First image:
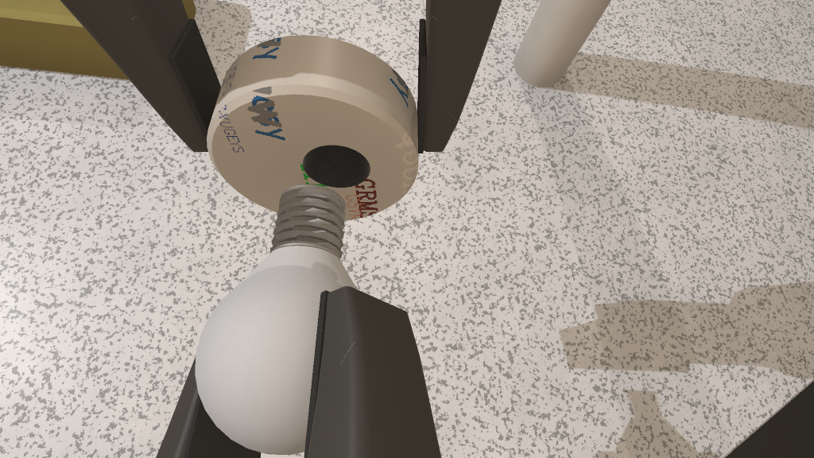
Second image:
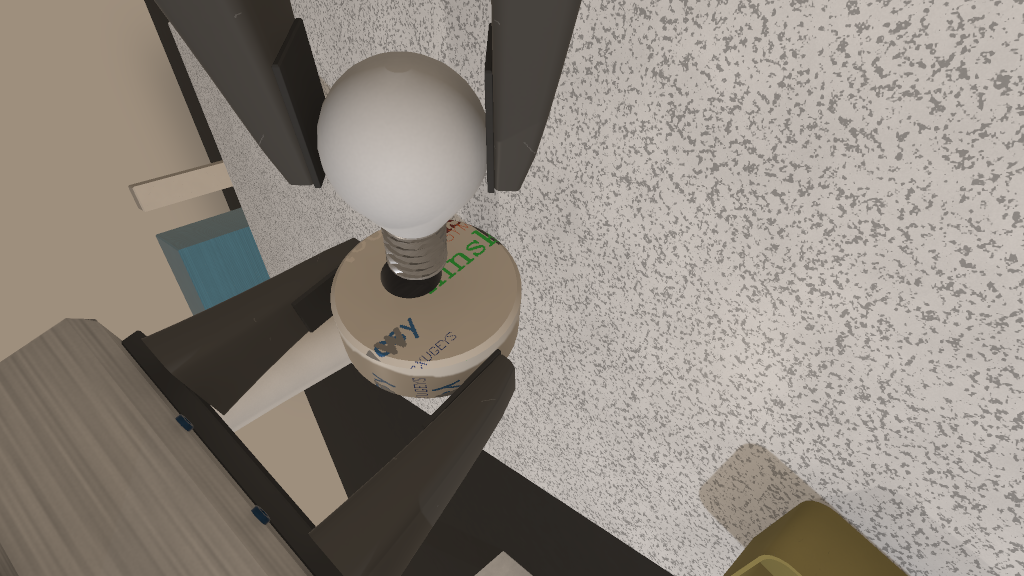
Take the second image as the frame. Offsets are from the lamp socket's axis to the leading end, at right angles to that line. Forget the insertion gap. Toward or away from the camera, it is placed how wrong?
Too much toward the camera

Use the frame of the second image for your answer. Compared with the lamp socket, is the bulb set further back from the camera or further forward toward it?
Further forward

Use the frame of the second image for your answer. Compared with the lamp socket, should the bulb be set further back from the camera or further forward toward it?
Further back

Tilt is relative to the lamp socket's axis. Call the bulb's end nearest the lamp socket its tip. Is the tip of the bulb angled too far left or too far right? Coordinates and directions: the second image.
Too far left

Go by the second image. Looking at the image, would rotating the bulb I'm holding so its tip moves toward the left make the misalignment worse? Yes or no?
Yes

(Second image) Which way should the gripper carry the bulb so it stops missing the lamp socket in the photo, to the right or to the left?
It should carry it to the left.

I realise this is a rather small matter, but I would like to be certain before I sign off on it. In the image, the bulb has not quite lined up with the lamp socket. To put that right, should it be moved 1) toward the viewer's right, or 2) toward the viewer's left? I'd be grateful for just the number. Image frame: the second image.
2

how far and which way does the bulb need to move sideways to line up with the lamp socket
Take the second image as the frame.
2 mm left
